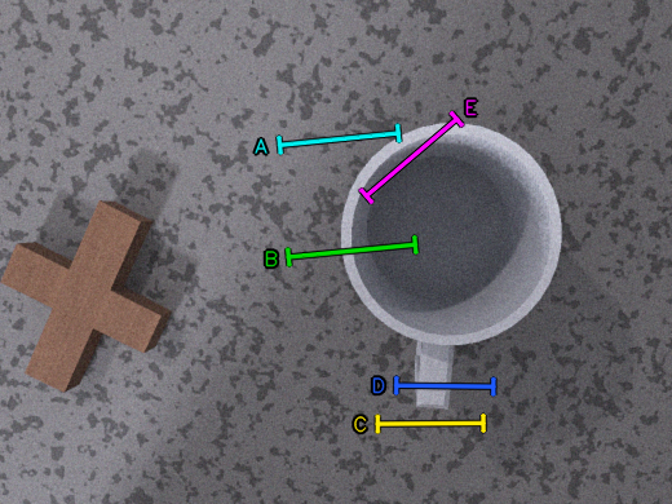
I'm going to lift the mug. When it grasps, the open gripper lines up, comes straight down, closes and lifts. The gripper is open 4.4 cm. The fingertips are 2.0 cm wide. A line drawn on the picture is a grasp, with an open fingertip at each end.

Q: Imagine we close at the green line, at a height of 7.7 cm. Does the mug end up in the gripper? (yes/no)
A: yes
